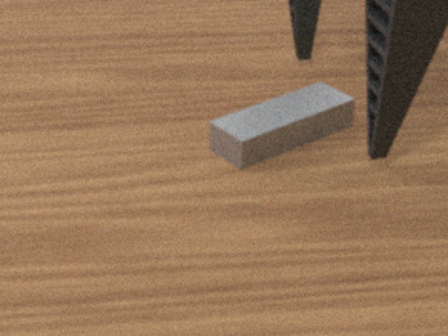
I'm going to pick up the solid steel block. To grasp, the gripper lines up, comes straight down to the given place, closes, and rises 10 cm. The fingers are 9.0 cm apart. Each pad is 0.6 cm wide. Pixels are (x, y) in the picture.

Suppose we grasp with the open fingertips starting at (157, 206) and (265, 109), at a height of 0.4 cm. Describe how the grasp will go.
A finger catches its edge, and pushes it aside.
